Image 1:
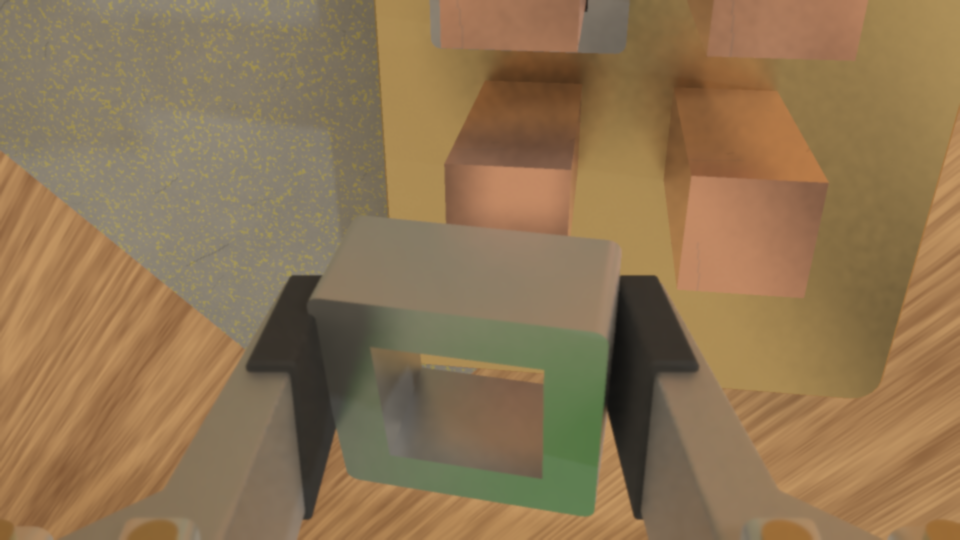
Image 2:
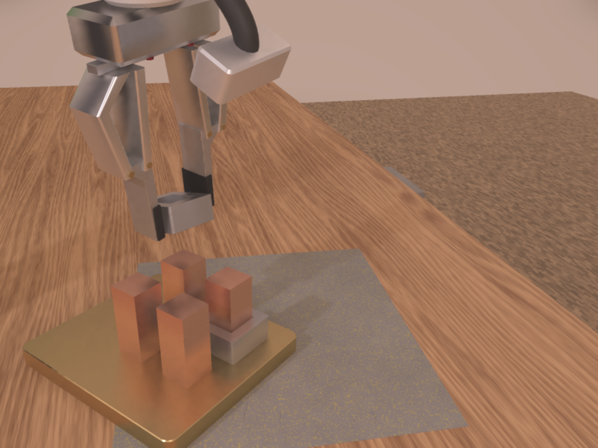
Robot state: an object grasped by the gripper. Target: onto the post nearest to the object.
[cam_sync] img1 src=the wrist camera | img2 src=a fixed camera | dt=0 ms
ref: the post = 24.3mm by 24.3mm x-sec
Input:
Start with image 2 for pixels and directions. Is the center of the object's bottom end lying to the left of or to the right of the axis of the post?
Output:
Left

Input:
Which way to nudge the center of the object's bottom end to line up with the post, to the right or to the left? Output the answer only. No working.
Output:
Right

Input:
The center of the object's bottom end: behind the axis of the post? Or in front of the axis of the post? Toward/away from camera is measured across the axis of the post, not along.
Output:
Behind

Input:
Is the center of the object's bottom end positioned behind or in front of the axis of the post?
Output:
Behind

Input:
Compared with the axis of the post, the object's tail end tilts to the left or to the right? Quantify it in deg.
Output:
Left, 5 degrees

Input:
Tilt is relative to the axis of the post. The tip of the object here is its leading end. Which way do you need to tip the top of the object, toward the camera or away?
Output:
toward

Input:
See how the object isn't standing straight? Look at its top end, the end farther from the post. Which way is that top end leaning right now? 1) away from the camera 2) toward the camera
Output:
1
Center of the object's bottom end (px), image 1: (487, 325)
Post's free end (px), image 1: (506, 224)
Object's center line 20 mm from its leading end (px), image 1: (460, 415)
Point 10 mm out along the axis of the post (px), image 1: (500, 247)
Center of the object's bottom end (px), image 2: (175, 224)
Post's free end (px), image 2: (183, 259)
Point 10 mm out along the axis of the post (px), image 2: (182, 247)
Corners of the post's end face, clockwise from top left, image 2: (160, 260), (183, 249), (205, 257), (182, 270)
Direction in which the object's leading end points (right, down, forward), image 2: [0.10, 0.96, 0.26]
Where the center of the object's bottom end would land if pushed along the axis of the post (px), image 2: (177, 257)
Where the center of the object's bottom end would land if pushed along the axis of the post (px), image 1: (506, 250)

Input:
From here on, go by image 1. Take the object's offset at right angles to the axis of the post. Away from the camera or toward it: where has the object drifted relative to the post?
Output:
Away from it
